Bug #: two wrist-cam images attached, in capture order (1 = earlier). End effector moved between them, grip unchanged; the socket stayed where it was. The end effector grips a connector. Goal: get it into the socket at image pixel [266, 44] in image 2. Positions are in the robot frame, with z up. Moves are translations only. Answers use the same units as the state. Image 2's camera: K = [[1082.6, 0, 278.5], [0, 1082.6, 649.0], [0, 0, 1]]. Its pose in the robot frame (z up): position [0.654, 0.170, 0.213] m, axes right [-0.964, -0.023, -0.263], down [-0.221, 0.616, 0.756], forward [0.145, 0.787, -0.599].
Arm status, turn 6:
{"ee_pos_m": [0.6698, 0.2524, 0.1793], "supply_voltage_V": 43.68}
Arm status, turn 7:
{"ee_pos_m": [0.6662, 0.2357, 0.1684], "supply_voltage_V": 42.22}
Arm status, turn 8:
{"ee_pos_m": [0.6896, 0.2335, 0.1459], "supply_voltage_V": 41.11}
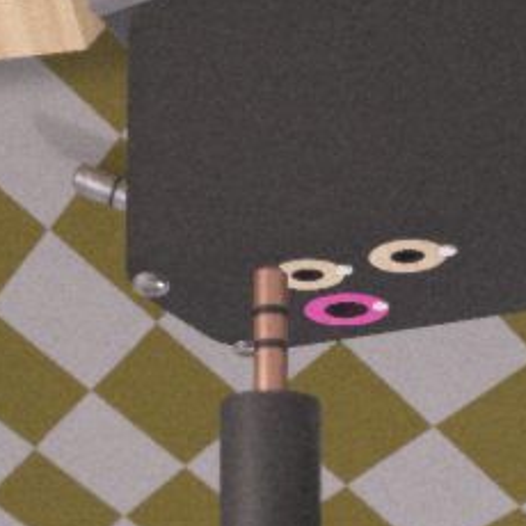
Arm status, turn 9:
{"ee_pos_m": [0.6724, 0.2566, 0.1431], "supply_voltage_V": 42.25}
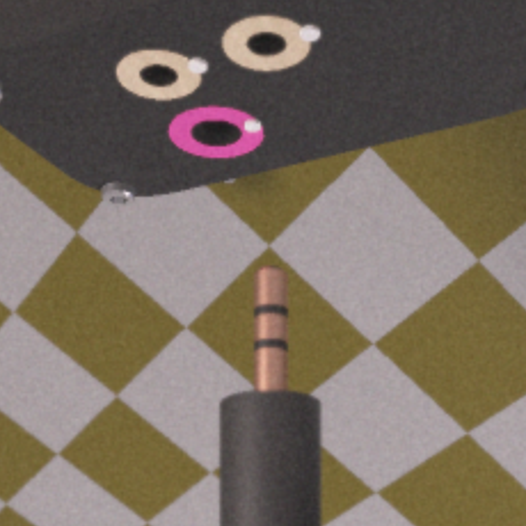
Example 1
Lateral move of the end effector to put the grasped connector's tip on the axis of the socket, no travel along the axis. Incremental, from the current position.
[0.0005, 0.0000, 0.0001]
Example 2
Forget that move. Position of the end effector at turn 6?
[0.6698, 0.2524, 0.1793]
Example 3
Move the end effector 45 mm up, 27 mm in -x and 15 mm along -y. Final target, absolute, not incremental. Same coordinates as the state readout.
[0.6454, 0.2416, 0.1881]
